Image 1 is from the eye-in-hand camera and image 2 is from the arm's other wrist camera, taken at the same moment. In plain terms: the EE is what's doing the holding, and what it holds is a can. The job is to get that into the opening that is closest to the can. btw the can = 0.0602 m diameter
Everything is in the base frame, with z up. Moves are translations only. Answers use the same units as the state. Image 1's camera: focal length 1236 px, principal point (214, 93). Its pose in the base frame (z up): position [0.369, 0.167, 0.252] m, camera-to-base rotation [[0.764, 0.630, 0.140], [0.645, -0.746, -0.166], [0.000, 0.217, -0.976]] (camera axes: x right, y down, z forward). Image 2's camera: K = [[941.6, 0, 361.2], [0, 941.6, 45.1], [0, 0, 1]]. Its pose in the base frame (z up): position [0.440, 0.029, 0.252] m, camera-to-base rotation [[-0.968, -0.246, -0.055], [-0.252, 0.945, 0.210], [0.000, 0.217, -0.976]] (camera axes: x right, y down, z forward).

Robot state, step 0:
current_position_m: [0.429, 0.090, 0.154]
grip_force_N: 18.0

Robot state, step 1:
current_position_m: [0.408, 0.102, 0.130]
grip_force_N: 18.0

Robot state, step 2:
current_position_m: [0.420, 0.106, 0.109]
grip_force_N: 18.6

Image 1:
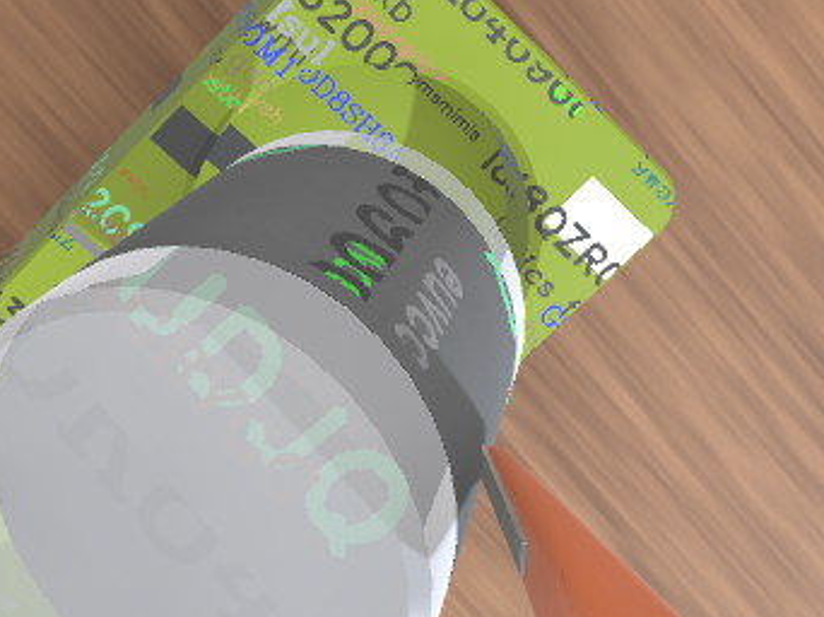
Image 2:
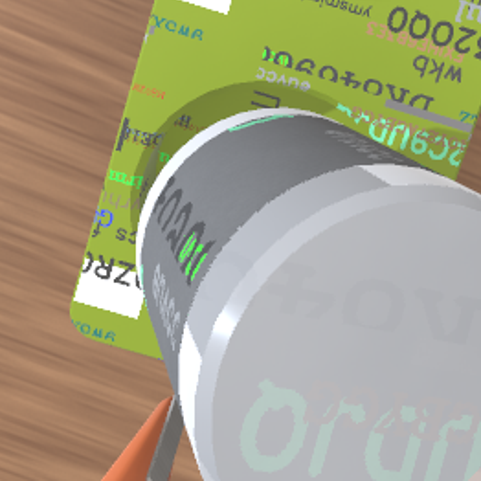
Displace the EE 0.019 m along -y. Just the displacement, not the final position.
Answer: [0.000, -0.019, 0.000]

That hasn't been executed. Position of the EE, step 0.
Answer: [0.429, 0.090, 0.154]

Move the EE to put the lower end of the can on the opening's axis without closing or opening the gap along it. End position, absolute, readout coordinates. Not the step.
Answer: [0.422, 0.112, 0.109]
